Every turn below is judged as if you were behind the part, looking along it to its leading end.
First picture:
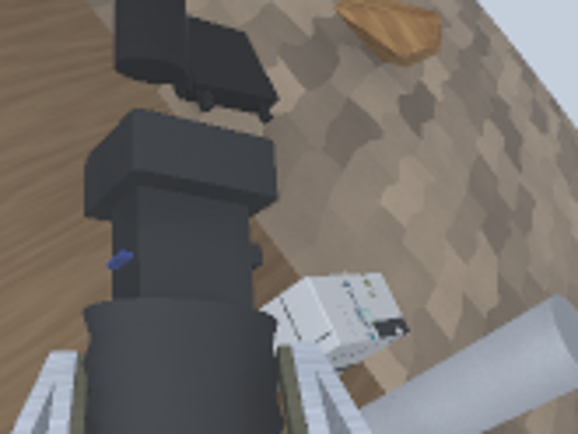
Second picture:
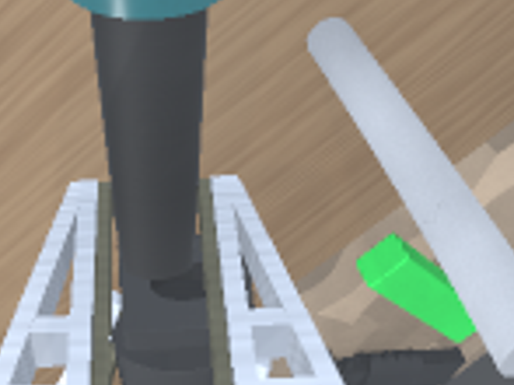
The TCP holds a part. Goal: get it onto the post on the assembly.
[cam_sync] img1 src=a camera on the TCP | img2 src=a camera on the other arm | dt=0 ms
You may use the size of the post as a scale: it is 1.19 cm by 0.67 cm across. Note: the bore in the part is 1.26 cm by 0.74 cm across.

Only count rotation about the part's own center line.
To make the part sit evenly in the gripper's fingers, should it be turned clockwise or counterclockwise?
counterclockwise
